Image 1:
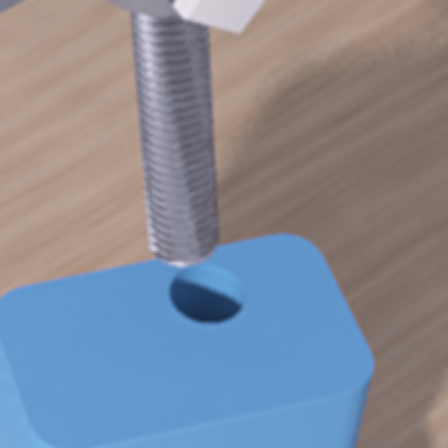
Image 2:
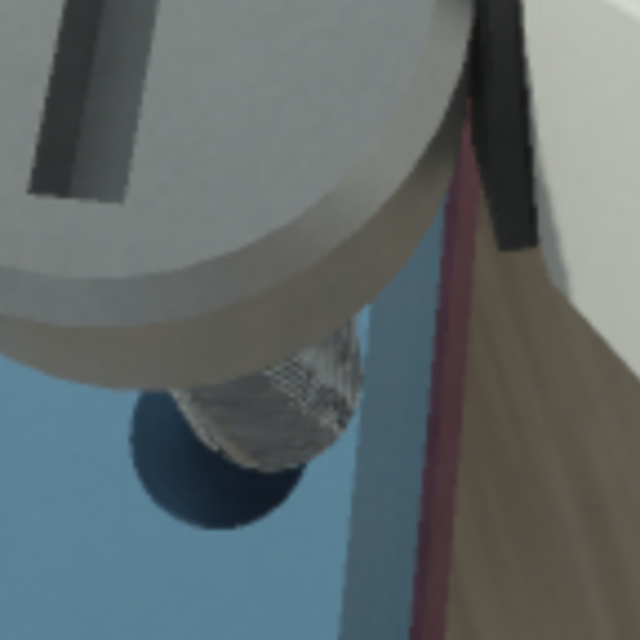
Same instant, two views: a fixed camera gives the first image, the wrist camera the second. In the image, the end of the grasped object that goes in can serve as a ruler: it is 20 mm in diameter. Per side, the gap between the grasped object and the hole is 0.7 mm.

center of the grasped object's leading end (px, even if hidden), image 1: (183, 242)
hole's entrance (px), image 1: (207, 294)
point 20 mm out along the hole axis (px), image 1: (213, 248)
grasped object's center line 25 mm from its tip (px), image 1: (179, 178)
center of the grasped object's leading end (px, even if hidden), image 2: (273, 379)
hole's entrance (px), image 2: (220, 433)
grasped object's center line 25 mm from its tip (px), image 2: (255, 331)
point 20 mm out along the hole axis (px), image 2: (184, 419)
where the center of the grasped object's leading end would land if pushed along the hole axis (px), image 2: (294, 392)
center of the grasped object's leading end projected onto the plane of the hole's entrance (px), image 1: (180, 276)
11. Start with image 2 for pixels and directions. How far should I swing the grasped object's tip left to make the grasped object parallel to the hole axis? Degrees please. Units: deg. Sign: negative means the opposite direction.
-5.5
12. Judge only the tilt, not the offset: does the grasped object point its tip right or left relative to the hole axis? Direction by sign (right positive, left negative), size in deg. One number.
-5.5
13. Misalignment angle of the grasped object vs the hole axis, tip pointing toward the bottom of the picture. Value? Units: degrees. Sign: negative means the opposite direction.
4.9
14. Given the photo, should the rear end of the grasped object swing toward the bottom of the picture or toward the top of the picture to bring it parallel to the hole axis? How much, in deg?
4.9 deg down
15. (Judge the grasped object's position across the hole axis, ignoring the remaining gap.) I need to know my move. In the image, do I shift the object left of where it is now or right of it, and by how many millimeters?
Left of it, 8.5 mm
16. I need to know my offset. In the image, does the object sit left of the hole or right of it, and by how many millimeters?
Right of it, 8.5 mm
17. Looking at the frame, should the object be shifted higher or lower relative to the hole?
Lower
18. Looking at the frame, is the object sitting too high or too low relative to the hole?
Too high
